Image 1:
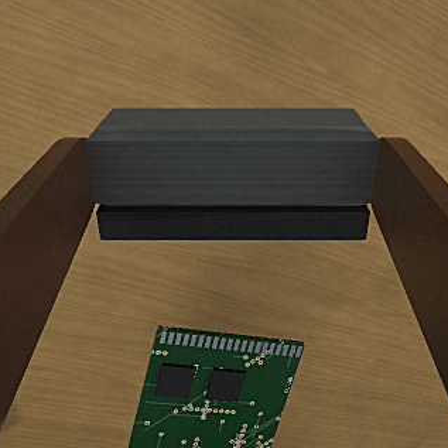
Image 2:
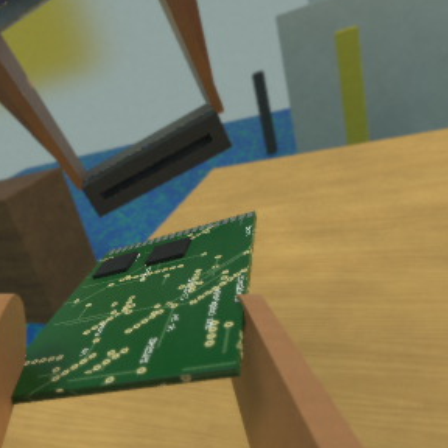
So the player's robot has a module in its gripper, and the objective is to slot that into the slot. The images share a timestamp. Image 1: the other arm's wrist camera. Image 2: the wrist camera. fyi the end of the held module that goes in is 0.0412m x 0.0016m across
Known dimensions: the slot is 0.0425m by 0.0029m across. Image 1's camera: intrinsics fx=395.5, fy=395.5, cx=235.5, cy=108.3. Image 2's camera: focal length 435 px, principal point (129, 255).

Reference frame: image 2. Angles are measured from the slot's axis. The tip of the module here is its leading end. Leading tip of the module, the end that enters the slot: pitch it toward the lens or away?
Toward the lens
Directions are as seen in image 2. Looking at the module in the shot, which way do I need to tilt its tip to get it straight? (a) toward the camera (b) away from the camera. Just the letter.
a
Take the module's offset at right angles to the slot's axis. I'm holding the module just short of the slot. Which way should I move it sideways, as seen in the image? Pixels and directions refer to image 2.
Left.
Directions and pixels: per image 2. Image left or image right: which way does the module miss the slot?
Image right
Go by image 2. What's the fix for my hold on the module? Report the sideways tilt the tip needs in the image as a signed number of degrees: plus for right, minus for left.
-16°
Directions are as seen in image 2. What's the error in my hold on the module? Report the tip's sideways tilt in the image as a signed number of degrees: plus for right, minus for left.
16°
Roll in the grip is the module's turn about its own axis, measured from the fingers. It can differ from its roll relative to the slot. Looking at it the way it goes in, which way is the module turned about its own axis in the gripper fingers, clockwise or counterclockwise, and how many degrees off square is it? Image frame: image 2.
22° counterclockwise
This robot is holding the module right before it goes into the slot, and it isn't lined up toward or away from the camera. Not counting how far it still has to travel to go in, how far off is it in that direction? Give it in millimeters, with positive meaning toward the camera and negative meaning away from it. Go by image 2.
-7 mm
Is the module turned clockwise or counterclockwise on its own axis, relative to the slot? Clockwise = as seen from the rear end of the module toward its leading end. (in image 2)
Clockwise
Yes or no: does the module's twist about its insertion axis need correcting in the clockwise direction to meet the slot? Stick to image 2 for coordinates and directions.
No
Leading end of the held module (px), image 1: (233, 335)
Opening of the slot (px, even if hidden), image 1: (233, 220)
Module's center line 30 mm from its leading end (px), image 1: (207, 423)
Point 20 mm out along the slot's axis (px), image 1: (233, 292)
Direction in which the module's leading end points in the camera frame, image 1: [0.25, -0.95, -0.19]
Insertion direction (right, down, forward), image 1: [0.00, -0.93, -0.36]
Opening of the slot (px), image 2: (155, 168)
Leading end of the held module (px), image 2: (177, 234)
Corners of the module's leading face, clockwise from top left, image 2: (109, 250), (254, 210), (256, 216), (111, 255)
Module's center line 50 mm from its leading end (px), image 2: (118, 344)
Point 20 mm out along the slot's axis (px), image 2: (159, 185)
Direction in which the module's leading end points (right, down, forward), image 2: [0.29, -0.40, 0.87]
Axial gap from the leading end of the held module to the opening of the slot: 43 mm
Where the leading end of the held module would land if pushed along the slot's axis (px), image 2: (164, 186)
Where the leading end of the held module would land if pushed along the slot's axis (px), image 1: (233, 200)
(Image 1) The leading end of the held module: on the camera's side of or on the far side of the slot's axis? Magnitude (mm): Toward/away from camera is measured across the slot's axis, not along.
Far side, 7 mm
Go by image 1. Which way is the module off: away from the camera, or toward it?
away
